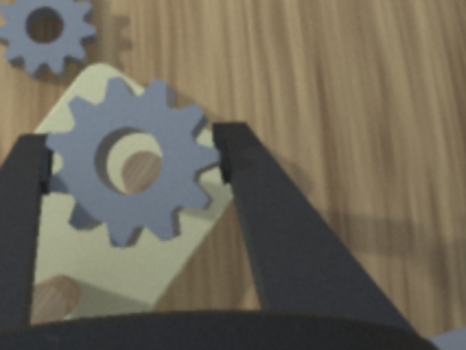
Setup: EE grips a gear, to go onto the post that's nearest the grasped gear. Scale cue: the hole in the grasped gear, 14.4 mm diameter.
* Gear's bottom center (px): [138, 164]
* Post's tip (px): [144, 173]
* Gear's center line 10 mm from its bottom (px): [127, 160]
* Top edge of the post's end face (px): [144, 150]
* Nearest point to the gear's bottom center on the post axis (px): [145, 163]
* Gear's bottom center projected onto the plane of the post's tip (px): [138, 173]
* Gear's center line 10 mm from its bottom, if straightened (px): [138, 159]
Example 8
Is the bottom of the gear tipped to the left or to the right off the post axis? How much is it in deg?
Right, 12.6°
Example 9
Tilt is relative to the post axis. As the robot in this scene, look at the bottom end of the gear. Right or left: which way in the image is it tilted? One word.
right
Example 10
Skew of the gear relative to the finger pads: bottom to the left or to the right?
Right
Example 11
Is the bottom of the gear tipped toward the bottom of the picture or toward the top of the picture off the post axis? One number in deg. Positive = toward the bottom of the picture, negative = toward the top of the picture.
-1.6
